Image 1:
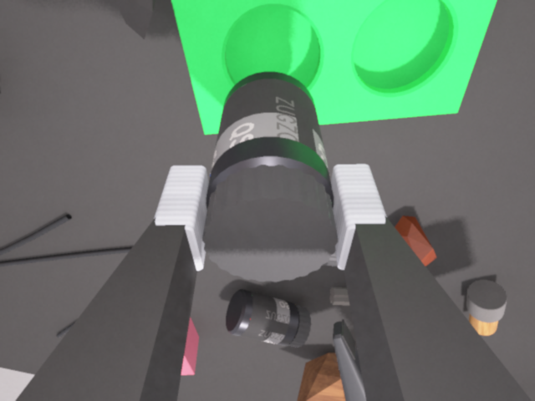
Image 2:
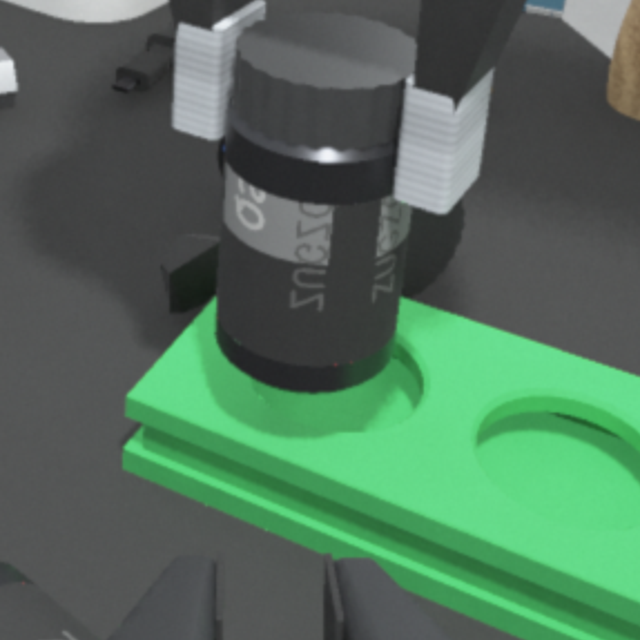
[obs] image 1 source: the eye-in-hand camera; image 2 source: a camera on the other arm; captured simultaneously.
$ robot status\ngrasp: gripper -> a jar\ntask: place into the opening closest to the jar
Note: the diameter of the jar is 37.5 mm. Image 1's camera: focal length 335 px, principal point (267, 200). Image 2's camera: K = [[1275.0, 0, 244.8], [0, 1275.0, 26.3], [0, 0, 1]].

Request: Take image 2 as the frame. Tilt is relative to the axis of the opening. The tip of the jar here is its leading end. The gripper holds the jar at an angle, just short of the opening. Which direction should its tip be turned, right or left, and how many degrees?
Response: Left, 2 degrees

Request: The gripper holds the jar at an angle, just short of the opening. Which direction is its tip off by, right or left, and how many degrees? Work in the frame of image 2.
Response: Right, 2 degrees

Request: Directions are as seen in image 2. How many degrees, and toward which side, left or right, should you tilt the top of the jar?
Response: 2 degrees, right

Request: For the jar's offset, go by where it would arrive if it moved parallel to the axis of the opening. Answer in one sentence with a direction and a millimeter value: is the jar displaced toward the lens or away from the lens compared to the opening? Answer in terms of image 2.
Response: It is displaced 13.4 mm toward the lens.

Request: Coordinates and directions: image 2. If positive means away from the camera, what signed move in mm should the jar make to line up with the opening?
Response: +13.4 mm

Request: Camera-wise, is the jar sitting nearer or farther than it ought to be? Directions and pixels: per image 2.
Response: nearer

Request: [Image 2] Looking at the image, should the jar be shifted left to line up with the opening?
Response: No

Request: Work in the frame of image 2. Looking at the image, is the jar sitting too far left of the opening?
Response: Yes

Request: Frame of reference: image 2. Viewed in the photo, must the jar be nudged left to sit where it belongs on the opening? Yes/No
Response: No
